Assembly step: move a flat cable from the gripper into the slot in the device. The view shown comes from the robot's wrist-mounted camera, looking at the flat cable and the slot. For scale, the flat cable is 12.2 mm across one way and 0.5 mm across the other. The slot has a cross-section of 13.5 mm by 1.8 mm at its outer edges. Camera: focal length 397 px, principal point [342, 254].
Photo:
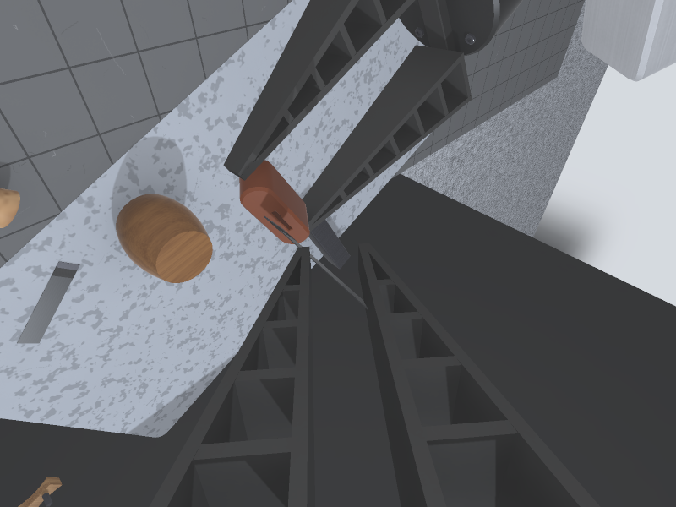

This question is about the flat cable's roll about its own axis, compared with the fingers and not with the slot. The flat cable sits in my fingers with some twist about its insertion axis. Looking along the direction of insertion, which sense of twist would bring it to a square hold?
Clockwise
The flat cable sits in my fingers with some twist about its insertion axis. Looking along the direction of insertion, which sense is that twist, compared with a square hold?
Counterclockwise
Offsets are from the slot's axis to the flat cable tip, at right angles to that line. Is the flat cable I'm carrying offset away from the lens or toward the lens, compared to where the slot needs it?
It's offset toward the lens.
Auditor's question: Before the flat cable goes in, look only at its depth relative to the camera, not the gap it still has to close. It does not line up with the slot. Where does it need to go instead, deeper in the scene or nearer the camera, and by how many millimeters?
Deeper in the scene, 3.3 mm
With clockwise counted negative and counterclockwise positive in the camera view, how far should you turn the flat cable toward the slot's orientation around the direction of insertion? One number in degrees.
-5°
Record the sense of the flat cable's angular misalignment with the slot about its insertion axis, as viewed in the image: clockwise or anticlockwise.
anticlockwise
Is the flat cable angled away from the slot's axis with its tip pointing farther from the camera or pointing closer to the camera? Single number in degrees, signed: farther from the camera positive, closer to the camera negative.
12
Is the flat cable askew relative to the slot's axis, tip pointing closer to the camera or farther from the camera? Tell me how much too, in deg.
12° farther
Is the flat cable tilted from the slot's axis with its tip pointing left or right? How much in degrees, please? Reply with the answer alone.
31° left
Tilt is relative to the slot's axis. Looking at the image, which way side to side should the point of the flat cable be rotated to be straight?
Right
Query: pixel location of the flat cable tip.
[273, 222]
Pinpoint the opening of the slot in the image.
[282, 221]
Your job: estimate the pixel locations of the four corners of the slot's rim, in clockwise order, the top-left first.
[271, 213], [275, 211], [292, 228], [288, 230]
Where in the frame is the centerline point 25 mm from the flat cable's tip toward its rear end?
[312, 257]
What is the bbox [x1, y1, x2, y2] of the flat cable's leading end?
[263, 215, 282, 229]
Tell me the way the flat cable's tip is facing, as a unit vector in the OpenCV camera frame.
[-0.65, -0.54, 0.53]
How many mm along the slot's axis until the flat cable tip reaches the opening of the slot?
3.0 mm
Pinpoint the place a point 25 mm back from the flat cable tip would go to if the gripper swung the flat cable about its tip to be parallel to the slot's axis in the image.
[277, 277]
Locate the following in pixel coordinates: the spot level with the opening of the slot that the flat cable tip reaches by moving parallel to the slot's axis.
[272, 216]
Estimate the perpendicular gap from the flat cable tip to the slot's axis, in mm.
4.9
